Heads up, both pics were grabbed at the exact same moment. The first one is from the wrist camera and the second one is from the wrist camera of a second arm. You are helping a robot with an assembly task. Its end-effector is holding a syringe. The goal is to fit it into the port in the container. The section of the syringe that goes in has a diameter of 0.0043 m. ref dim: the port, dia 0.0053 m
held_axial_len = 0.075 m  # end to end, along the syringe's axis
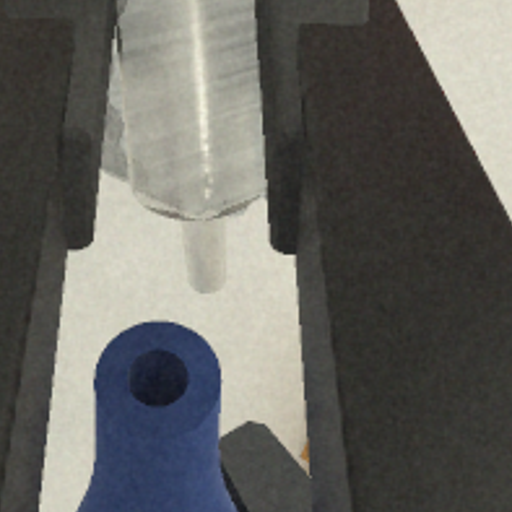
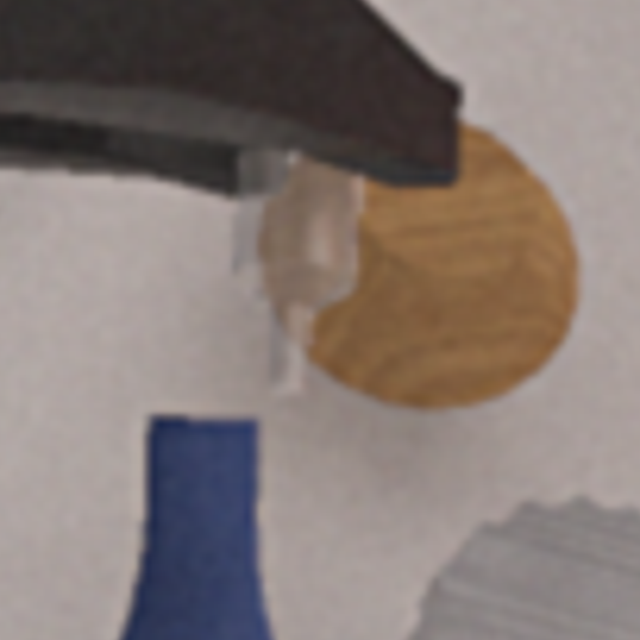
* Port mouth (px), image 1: (157, 377)
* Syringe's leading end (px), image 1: (207, 279)
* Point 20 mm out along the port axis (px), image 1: (159, 211)
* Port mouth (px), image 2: (203, 416)
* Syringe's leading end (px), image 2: (286, 389)
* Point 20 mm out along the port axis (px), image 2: (209, 207)
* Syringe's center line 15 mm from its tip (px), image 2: (295, 243)
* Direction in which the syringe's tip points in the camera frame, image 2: [-0.08, 0.99, -0.07]
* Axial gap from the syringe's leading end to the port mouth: 2.9 mm
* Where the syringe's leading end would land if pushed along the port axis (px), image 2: (285, 418)
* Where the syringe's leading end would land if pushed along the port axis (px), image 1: (206, 301)
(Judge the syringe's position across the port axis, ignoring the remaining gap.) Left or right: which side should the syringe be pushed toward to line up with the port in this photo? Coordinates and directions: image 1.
left
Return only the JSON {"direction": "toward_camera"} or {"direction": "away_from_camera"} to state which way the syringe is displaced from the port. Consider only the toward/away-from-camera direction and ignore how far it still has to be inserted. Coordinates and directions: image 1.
{"direction": "away_from_camera"}
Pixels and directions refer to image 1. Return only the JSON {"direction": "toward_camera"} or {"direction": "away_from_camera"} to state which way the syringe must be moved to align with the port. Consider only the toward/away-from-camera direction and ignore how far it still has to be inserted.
{"direction": "toward_camera"}
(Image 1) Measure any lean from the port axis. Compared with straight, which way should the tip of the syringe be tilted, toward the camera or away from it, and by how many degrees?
Away from the camera, 11°
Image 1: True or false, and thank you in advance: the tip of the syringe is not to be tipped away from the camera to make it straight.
False
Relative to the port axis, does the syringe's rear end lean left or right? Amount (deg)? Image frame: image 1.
Left, 5°
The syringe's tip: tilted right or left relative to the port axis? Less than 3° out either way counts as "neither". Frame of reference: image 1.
Right
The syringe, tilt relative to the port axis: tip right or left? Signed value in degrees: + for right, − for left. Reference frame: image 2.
-2
